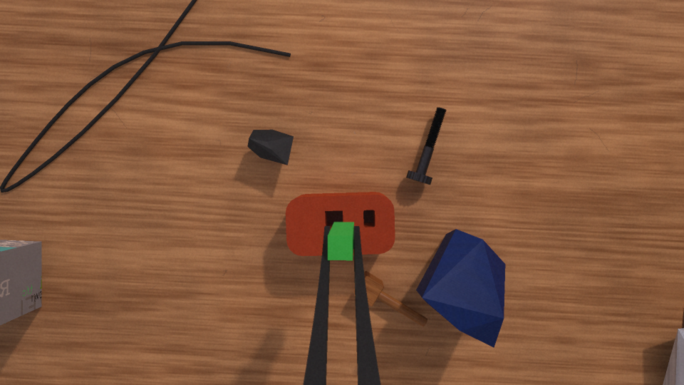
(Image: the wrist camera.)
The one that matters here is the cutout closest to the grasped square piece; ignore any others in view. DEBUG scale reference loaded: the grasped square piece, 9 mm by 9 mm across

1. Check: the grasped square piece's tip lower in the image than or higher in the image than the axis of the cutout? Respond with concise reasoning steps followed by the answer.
Leading end at [344, 232], cutout at [334, 219]
Gap along the axis ≈ 37.4 mm
Pushed straight in, it lands at [344, 222]
Its miss has a component of 2.5 px down in the image
Scale that way ≈ 1.88 px/mm
Offset = 2.5 / 1.88 = 1.3 mm
=> Lower
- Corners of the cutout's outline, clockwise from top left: [325, 211], [342, 210], [343, 228], [325, 228]
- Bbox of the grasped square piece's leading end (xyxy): [334, 222, 354, 242]
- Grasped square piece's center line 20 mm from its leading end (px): [342, 238]
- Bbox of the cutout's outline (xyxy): [325, 210, 343, 228]
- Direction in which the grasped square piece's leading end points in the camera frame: [0.04, -0.05, 1.00]
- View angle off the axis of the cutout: 7°
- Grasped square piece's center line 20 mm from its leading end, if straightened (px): [343, 238]
